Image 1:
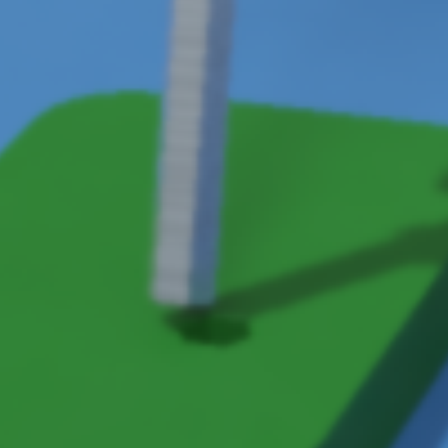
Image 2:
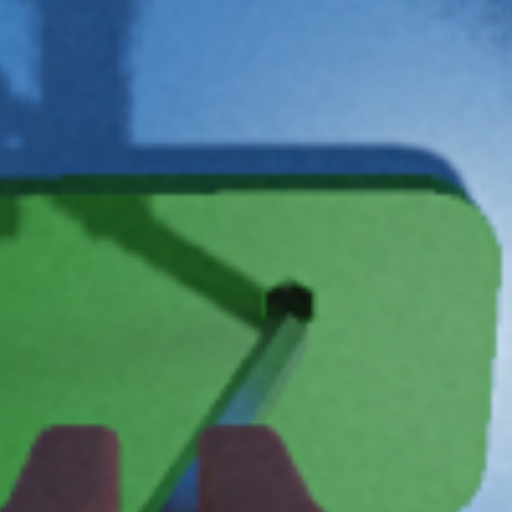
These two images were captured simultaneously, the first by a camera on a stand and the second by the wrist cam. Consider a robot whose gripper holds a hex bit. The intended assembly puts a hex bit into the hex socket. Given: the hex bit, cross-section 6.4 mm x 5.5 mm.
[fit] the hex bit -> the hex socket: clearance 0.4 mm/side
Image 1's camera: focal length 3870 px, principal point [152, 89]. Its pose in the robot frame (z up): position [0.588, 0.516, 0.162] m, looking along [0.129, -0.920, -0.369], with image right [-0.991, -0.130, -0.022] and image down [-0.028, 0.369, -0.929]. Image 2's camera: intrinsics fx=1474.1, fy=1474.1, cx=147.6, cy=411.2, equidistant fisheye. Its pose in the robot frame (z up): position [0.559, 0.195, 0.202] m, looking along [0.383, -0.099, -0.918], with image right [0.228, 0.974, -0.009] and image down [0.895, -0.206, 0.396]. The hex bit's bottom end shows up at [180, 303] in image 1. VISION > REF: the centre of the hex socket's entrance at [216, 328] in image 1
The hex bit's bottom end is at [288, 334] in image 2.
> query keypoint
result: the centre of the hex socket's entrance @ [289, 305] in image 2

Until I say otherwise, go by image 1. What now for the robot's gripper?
Tilt the hex bit's rear end 5° left and 16° closer to the camera, pivoting on its tip. Move the hex bit 3.3 mm right and 1.3 mm closer to the camera. Then push it straight in.
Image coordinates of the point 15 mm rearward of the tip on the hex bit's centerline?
[192, 141]
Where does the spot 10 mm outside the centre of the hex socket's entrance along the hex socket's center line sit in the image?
[214, 228]
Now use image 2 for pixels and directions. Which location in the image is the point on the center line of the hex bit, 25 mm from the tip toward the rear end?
[244, 405]
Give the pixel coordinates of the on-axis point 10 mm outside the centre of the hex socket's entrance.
[295, 330]
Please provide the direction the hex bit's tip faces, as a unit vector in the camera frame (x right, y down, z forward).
[0.30, -0.39, 0.87]
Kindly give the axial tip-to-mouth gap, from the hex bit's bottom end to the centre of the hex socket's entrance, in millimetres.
2.0
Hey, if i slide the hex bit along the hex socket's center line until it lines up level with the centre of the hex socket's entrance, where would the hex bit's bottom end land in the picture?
[287, 329]
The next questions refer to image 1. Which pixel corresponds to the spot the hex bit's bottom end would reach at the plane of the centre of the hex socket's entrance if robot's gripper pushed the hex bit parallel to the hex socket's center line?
[180, 323]
